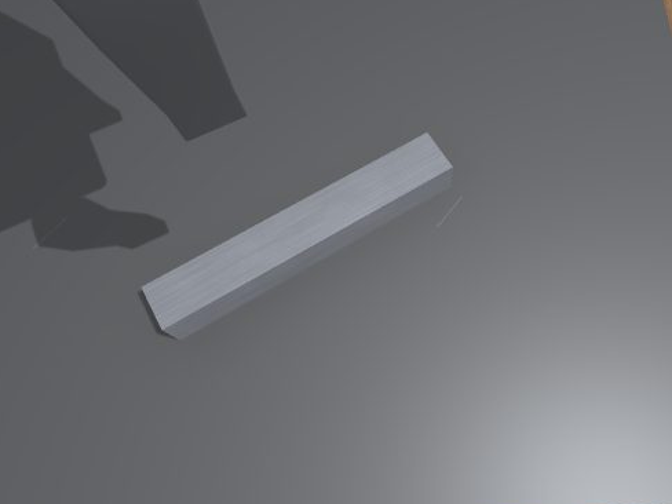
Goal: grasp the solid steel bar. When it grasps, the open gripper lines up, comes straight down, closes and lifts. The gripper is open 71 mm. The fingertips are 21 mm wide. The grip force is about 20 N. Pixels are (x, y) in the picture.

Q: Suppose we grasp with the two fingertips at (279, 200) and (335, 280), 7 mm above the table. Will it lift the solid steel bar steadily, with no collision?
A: Yes.
